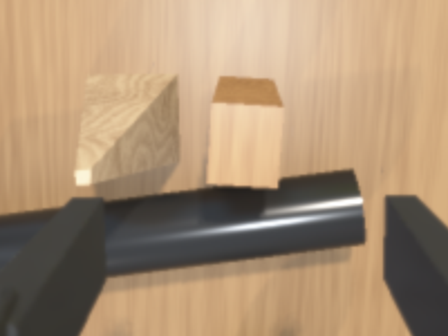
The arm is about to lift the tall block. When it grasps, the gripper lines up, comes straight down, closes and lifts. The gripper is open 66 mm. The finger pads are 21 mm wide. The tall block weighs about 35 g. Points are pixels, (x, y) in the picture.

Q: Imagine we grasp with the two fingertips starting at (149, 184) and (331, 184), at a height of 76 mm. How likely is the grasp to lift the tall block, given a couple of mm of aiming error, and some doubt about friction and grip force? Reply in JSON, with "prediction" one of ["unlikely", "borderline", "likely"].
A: {"prediction": "borderline"}
